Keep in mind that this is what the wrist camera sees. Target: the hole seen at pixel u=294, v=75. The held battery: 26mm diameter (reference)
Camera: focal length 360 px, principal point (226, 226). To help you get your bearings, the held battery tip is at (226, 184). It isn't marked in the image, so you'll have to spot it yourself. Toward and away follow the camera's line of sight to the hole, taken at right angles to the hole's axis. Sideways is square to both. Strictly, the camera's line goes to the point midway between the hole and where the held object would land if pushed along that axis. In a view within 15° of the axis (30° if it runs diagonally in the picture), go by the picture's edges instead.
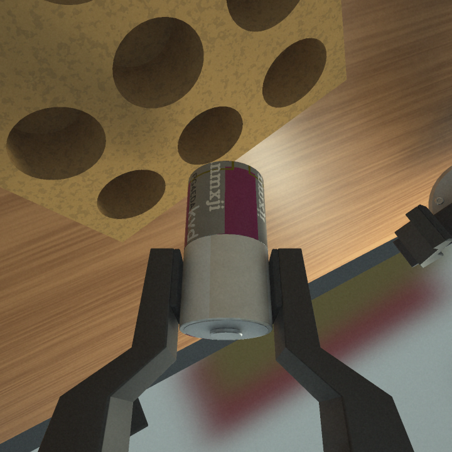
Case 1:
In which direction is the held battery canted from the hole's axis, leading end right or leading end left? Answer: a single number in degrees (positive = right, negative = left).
25
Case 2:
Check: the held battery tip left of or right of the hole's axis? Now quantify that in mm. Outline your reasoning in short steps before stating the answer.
Leading end at (226, 184), hole at (294, 75)
Gap along the axis ≈ 20.5 mm
Pushed straight in, it lands at (200, 145)
Its miss has a component of 117.5 px left
Scale that way ≈ 2.83 px/mm
Offset = 117.5 / 2.83 = 41.5 mm
Answer: Left, 41.5 mm
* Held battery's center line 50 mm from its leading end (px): (226, 331)
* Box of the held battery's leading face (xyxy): [188, 159, 263, 204]
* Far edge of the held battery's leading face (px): (242, 202)
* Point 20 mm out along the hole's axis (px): (328, 109)
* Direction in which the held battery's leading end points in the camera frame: [0.00, -0.87, 0.48]
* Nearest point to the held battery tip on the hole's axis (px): (329, 110)
